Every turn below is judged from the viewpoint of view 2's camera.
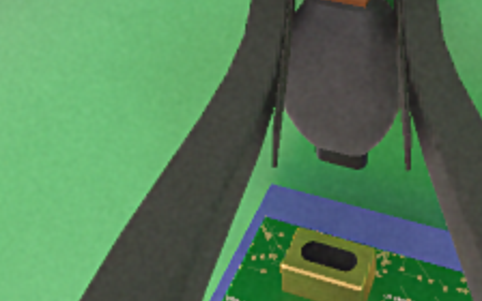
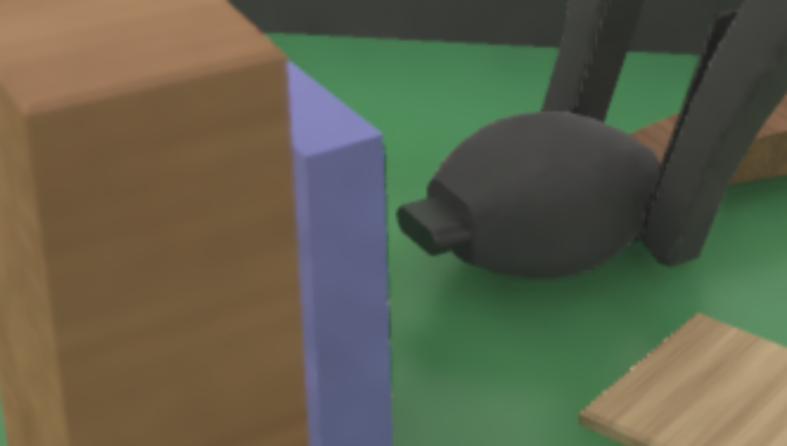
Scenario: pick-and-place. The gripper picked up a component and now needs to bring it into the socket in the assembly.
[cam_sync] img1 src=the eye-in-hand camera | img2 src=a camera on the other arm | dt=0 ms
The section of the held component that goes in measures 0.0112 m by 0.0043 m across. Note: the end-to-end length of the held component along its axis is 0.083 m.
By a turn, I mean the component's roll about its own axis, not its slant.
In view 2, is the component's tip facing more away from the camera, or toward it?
Toward
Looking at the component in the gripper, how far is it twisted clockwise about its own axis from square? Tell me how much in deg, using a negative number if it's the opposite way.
-18
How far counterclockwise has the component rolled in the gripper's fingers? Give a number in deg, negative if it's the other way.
18
